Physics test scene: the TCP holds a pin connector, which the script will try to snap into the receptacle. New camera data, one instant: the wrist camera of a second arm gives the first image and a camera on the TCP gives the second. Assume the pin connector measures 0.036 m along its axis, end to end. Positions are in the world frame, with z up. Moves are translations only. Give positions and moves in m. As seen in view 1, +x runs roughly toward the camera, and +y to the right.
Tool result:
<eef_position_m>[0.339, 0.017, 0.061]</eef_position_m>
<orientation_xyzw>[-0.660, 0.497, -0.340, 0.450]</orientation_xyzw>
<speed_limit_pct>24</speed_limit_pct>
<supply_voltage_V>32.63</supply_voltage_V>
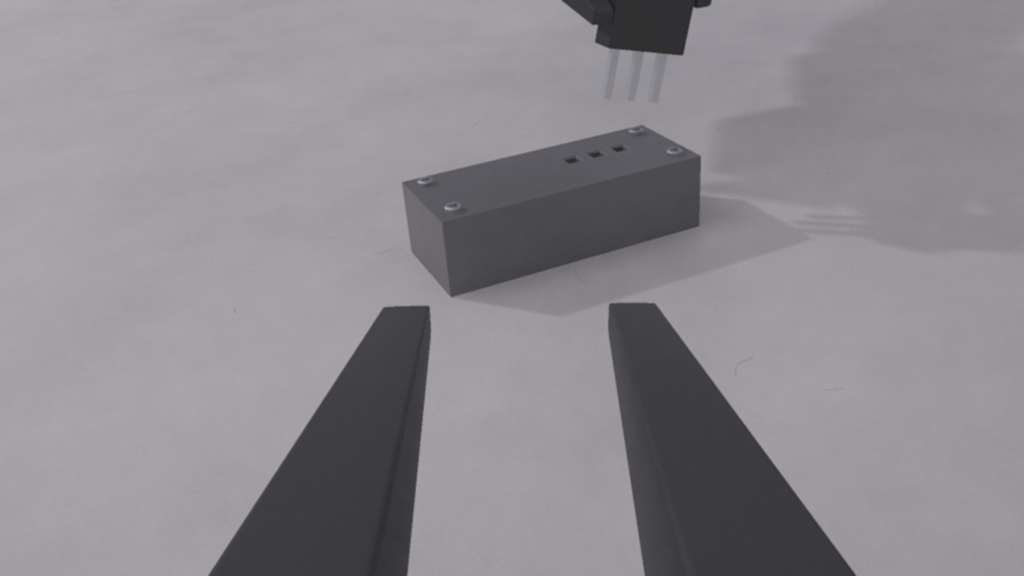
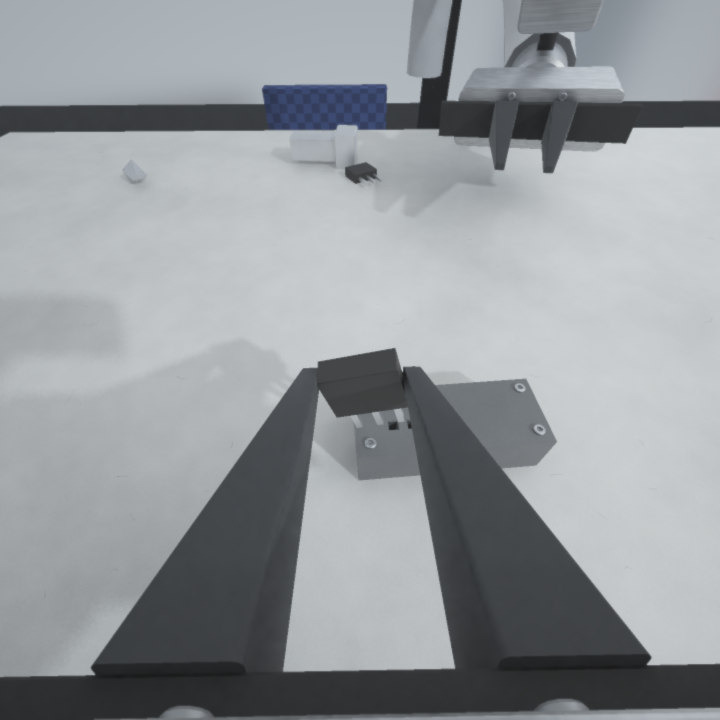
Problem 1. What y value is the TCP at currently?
0.017
